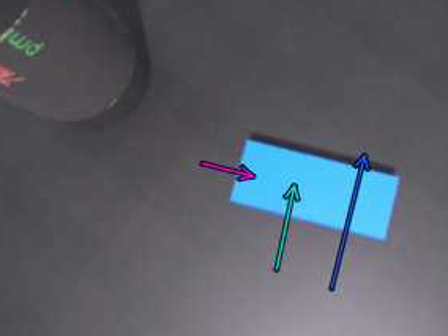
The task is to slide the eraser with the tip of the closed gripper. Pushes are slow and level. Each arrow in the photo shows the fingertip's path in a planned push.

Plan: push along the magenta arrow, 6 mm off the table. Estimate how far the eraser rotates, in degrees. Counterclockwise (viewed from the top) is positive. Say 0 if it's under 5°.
0

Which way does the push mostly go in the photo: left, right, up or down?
right

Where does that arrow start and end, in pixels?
From [202, 163] to [252, 176]
